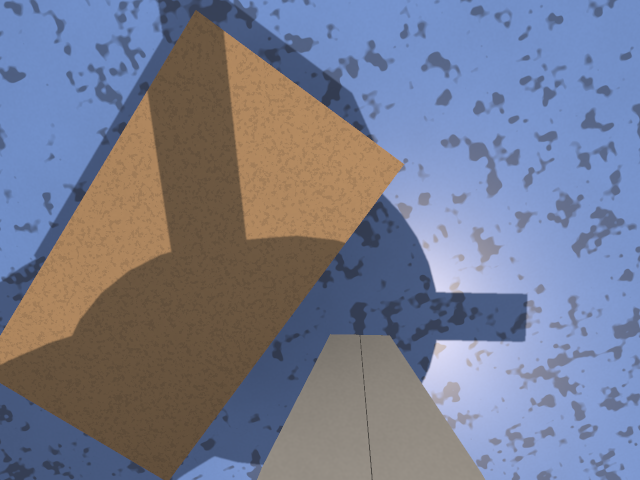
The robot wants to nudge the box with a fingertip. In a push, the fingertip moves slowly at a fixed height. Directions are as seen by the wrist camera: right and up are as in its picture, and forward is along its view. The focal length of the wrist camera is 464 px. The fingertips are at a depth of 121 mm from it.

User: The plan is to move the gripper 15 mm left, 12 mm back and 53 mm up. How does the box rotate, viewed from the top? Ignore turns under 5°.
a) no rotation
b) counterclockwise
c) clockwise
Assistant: b
